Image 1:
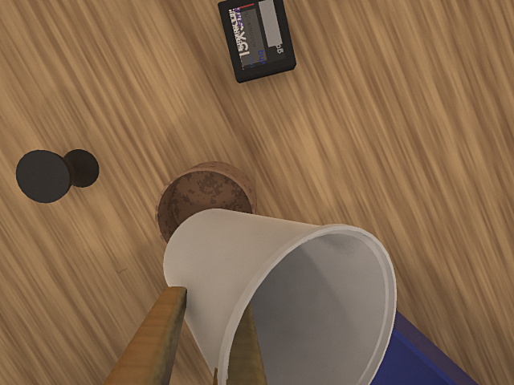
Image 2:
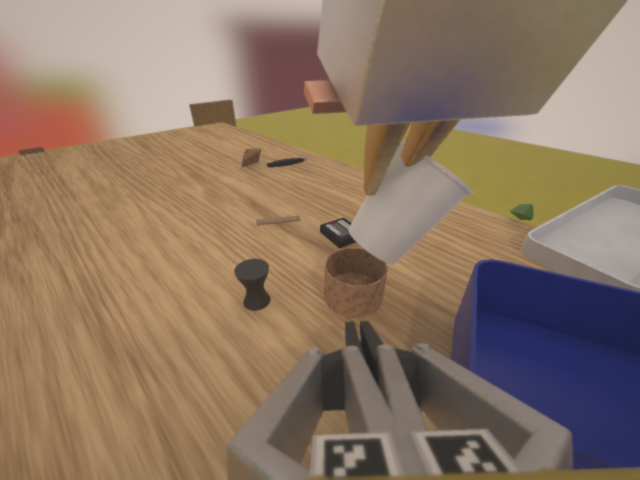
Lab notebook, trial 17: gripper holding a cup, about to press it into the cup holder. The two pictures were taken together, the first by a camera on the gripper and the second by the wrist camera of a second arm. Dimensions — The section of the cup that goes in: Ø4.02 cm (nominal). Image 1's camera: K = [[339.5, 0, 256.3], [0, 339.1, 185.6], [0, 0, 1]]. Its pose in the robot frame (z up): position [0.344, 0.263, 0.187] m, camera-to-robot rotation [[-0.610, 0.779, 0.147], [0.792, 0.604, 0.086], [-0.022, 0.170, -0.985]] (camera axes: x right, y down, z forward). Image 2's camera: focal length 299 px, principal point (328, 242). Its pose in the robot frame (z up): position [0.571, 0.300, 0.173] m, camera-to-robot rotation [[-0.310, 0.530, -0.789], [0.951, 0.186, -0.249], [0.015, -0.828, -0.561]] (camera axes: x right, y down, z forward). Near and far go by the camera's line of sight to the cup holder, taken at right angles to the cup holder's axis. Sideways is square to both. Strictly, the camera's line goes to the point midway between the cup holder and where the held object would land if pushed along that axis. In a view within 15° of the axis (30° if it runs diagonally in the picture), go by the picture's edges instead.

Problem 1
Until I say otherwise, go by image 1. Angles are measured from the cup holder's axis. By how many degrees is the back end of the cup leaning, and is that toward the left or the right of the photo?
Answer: 30°, toward the right.
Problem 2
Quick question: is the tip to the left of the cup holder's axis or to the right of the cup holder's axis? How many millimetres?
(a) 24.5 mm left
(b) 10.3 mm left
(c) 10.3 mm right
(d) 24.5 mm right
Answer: c
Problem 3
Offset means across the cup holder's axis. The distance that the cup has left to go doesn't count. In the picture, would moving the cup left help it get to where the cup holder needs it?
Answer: Yes
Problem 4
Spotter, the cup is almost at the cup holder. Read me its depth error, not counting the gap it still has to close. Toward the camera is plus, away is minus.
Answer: -5.8 mm
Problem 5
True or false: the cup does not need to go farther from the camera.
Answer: True
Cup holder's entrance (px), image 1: (205, 218)
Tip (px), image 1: (211, 256)
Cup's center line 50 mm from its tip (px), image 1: (287, 311)
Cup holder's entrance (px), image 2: (355, 265)
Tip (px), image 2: (372, 245)
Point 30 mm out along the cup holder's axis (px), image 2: (358, 231)
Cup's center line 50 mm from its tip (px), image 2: (418, 185)
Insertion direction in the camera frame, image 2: [-0.01, 0.83, 0.56]
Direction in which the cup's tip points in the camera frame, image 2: [-0.55, 0.78, 0.31]
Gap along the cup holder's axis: 23.4 mm
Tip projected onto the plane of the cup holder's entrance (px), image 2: (369, 271)
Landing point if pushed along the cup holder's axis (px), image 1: (218, 238)
